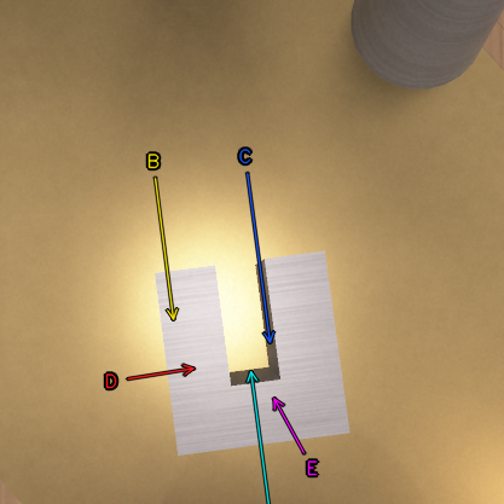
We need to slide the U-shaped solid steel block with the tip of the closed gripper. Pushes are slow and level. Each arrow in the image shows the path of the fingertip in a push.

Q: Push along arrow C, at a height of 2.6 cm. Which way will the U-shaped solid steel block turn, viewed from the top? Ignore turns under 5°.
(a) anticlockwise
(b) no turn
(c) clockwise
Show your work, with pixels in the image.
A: The push goes from (247, 173) to (270, 342).
In the image, it goes mostly down.
The center of mass is at (248, 354).
The push's line passes right of the center of mass.
Pushing down, right of the center of mass, turns it clockwise.
Answer: c
